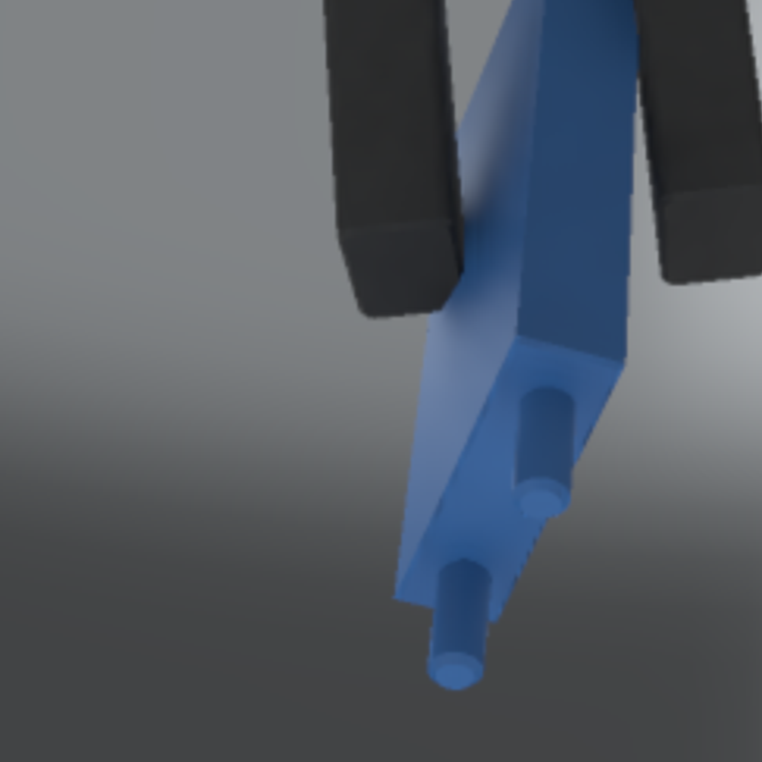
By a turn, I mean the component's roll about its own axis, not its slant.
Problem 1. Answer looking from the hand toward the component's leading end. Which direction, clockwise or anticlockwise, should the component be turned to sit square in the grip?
Clockwise
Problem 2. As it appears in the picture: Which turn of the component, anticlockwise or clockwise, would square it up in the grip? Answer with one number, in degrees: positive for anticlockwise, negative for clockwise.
23.4
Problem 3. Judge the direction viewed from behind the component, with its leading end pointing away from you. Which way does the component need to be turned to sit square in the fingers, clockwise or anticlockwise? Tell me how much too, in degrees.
Clockwise, 23.4°
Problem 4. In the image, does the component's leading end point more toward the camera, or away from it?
Toward
